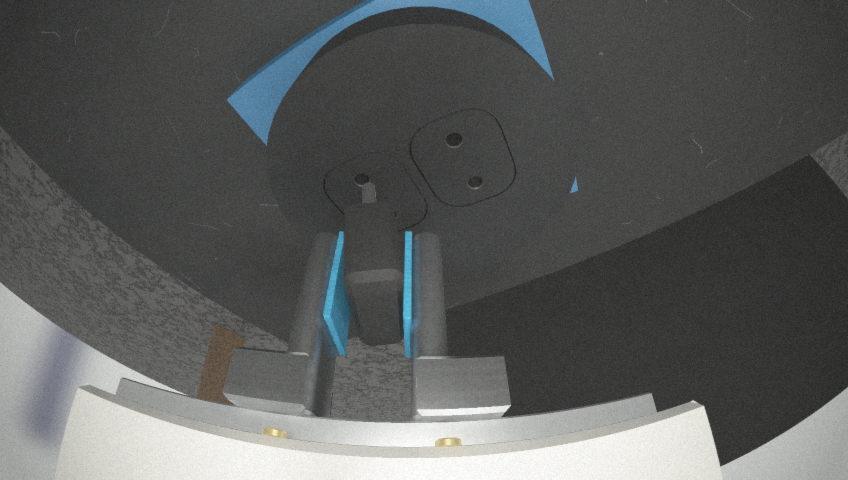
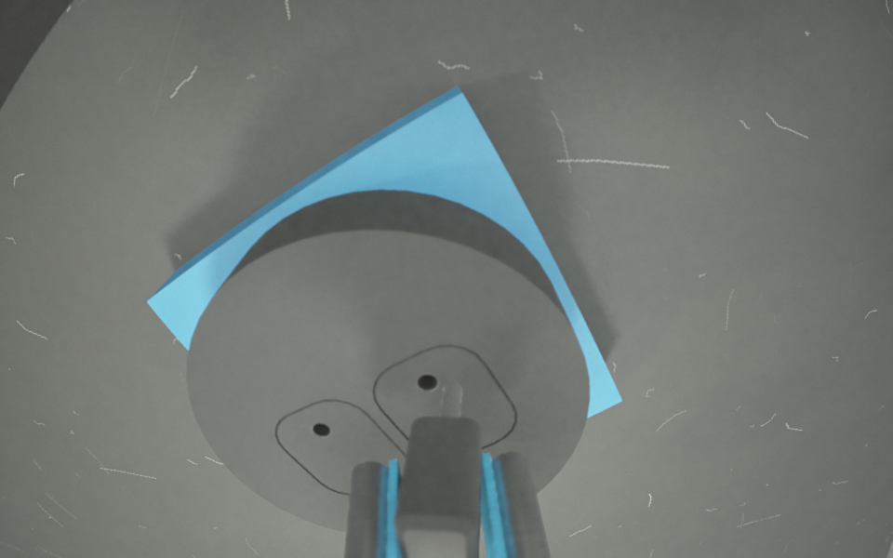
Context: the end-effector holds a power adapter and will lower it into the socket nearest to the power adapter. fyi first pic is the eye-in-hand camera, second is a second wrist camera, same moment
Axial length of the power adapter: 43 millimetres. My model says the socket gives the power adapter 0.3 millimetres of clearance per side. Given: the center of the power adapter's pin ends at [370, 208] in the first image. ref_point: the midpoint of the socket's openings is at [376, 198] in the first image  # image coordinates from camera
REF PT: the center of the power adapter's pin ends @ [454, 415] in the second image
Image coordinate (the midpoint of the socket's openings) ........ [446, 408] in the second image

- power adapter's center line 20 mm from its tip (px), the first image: [373, 252]
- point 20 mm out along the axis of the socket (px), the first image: [372, 241]
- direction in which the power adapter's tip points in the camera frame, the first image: [-0.15, -0.72, 0.68]
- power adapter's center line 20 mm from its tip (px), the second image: [448, 479]
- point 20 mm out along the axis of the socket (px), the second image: [449, 466]
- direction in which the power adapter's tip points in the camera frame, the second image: [0.08, -0.48, 0.87]
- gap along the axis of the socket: 4.1 mm
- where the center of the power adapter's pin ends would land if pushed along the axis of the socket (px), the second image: [453, 404]
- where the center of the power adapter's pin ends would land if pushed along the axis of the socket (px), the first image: [371, 200]
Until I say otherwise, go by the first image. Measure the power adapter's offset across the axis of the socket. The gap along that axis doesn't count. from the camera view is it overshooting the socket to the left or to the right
to the left
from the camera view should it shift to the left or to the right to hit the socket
to the right
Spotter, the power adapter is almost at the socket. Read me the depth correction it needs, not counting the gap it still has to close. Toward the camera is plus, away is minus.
+1.3 mm
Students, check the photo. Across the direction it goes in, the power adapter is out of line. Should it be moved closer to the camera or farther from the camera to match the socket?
Closer
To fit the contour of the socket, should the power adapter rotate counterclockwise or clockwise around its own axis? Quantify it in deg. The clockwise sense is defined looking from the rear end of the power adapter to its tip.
27.3° counterclockwise
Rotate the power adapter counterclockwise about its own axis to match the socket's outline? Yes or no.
yes
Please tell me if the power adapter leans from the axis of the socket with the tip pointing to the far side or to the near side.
far side
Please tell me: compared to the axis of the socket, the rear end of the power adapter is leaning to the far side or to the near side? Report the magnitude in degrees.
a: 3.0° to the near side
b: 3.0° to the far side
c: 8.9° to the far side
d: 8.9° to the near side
a
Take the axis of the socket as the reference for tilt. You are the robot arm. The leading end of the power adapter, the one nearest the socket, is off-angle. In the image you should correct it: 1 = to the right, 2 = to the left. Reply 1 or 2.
1
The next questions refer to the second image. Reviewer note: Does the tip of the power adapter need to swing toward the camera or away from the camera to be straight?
The tip needs to swing 2.1° away from the camera.
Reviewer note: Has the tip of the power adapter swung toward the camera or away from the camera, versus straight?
The tip has swung 2.1° toward the camera.
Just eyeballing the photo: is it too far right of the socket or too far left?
It's too far right.
